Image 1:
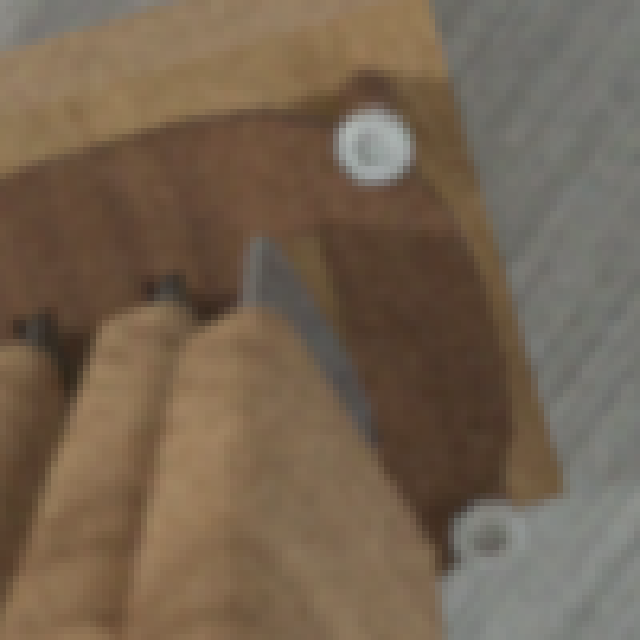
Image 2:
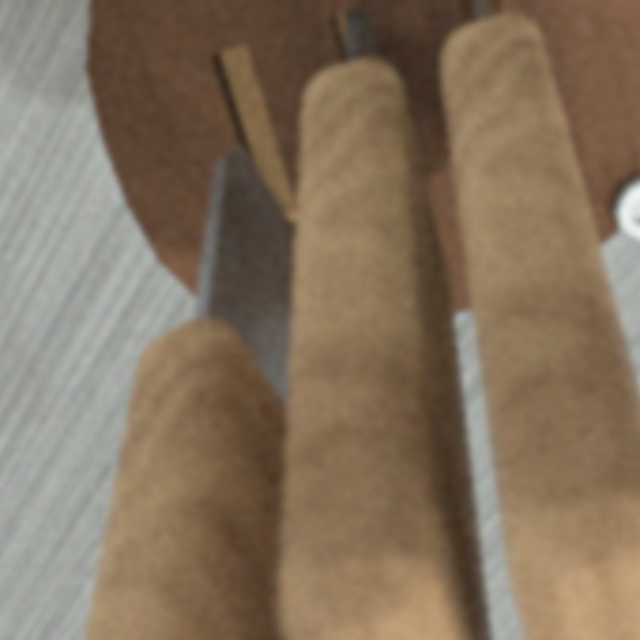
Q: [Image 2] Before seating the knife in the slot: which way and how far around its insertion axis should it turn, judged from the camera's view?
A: clockwise 15°
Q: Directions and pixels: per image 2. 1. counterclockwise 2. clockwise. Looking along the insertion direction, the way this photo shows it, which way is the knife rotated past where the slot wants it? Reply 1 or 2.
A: 1
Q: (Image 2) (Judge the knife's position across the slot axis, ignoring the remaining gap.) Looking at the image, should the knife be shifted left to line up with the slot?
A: Yes
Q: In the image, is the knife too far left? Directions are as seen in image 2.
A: No
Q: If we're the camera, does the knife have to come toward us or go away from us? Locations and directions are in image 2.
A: toward us
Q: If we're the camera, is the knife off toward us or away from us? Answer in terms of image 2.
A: away from us
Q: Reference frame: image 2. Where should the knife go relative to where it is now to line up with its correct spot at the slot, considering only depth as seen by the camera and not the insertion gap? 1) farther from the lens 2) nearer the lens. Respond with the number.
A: 2
